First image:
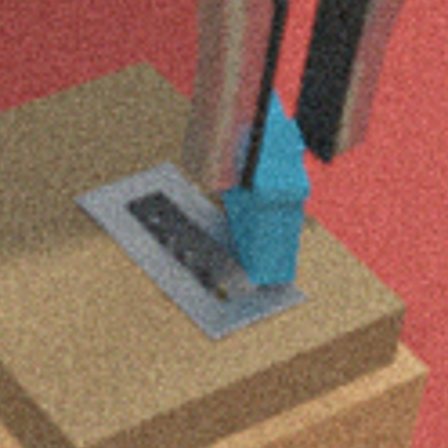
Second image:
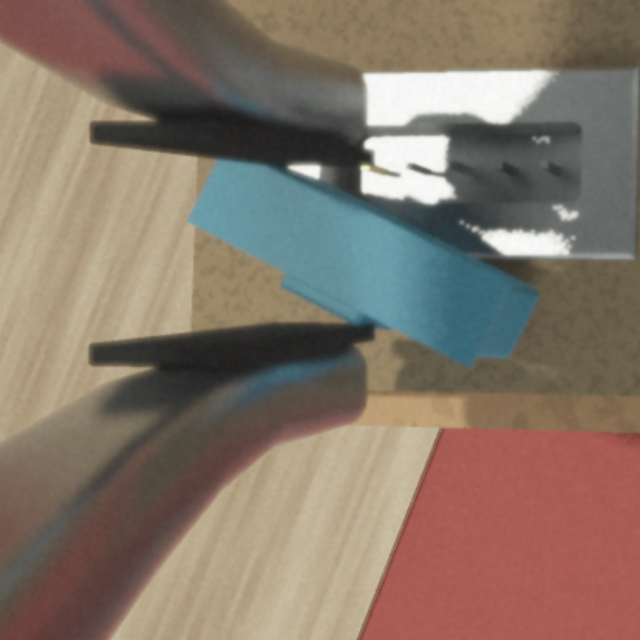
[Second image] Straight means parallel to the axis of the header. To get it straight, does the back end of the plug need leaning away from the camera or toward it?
Away from the camera
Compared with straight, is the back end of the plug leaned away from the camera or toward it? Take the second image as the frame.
Toward the camera
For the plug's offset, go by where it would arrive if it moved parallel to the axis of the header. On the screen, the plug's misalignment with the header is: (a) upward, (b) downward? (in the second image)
(b) downward
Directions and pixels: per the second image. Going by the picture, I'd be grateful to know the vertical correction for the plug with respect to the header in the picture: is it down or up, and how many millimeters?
Up, 10 mm
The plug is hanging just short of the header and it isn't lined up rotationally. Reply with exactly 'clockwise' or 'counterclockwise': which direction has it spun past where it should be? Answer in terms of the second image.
clockwise
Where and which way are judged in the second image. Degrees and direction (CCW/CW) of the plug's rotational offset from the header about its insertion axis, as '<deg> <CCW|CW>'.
26 CW
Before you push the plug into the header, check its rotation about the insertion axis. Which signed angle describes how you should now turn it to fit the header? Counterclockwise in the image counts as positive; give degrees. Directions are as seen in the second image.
+26°
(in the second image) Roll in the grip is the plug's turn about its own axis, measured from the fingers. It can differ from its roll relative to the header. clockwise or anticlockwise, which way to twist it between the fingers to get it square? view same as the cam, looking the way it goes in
anticlockwise
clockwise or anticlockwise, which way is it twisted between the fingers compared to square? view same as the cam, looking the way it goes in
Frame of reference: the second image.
clockwise
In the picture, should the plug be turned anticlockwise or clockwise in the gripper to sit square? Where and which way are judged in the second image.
anticlockwise
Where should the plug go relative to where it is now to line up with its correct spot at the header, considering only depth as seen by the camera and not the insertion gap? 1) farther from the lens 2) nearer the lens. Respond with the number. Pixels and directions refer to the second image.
2
